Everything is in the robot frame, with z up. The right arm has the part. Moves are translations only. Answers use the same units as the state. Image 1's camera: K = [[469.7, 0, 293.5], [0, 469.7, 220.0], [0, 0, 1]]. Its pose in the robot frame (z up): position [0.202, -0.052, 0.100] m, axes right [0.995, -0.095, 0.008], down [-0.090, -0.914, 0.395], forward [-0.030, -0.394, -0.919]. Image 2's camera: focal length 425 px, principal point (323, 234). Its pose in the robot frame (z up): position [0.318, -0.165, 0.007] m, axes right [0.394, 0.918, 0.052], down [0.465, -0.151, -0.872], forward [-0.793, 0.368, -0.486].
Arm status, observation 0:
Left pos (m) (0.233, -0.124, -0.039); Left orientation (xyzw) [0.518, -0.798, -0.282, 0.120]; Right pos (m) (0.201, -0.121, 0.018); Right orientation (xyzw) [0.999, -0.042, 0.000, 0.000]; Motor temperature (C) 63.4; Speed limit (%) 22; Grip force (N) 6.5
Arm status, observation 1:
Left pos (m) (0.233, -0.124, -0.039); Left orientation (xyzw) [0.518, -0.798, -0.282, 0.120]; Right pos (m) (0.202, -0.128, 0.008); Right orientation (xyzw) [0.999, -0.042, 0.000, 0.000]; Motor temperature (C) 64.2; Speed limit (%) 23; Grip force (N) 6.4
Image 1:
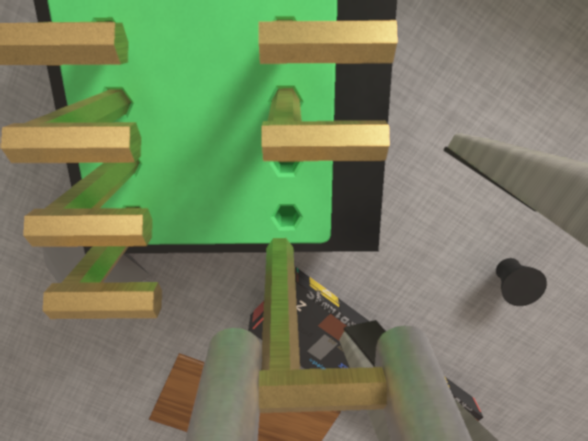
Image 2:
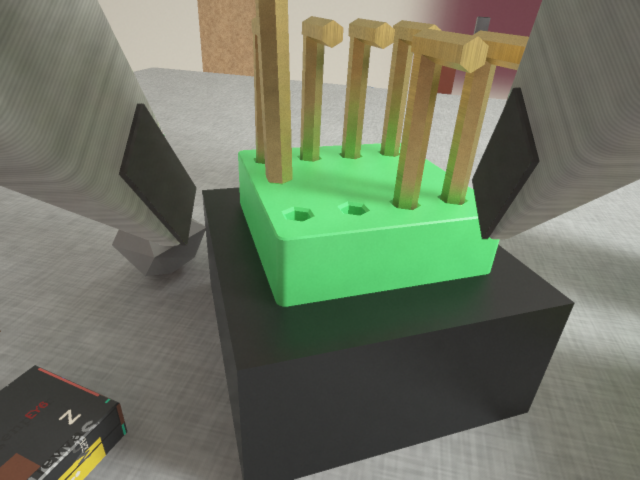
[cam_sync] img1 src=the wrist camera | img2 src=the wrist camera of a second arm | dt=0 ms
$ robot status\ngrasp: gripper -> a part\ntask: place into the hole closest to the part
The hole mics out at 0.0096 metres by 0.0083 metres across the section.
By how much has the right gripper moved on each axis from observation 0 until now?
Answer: (0.001, -0.007, -0.010)
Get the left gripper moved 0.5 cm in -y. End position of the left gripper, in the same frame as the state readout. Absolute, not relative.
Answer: (0.233, -0.129, -0.039)
